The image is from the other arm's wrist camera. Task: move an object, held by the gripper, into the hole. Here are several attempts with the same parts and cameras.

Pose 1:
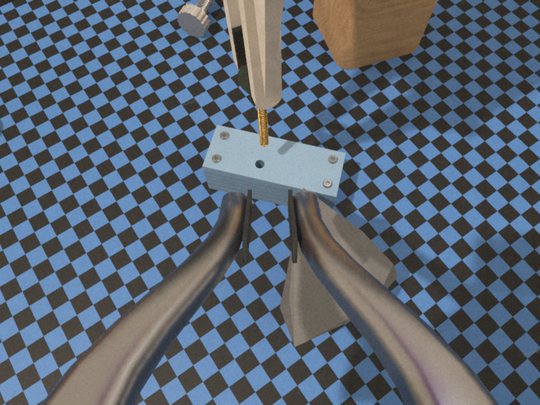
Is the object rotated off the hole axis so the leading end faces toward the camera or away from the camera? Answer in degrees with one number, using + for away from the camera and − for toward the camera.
-9
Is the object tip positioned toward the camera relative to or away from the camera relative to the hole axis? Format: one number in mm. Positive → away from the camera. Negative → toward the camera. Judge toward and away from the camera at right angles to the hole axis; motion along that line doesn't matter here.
+1.3
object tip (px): (264, 143)
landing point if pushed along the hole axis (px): (264, 161)
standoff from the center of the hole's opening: 17.1 mm

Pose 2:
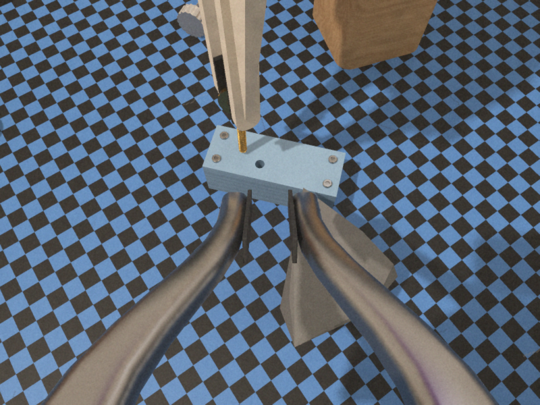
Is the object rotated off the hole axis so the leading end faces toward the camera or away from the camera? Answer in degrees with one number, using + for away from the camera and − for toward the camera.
0
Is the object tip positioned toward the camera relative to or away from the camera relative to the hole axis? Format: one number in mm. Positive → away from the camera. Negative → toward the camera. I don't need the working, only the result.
+7.0
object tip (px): (242, 149)
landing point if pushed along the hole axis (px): (243, 152)
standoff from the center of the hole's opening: 3.1 mm

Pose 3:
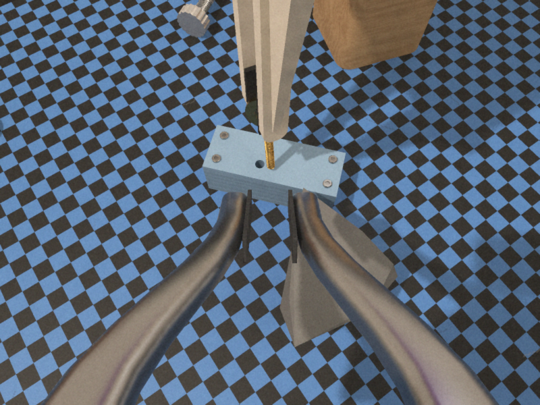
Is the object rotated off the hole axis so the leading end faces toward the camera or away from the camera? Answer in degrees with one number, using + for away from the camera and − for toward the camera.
-7
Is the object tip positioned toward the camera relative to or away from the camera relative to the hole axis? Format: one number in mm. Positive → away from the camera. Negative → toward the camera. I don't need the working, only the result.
-2.8
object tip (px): (270, 166)
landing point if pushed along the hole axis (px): (270, 169)
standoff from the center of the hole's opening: 2.8 mm

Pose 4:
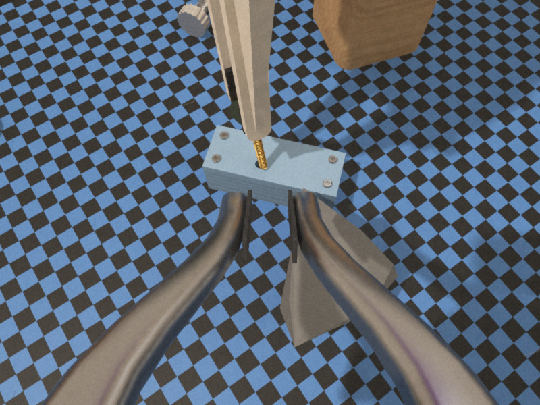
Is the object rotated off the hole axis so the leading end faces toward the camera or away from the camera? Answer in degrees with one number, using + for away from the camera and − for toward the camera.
-9
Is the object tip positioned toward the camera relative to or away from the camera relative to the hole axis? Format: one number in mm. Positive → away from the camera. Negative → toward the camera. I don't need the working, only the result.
-2.4
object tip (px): (263, 166)
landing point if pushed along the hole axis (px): (263, 168)
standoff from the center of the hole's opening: 1.7 mm

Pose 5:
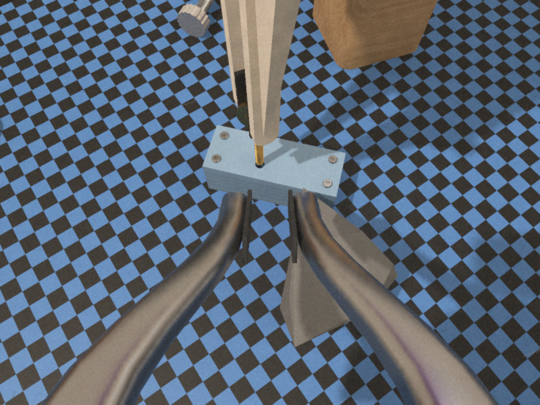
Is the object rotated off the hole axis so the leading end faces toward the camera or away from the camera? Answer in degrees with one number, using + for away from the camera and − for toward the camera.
0
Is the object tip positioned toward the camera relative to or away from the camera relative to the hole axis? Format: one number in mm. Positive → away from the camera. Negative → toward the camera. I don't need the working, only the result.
0.0
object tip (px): (259, 161)
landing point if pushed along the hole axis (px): (259, 164)
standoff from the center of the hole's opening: 2.5 mm
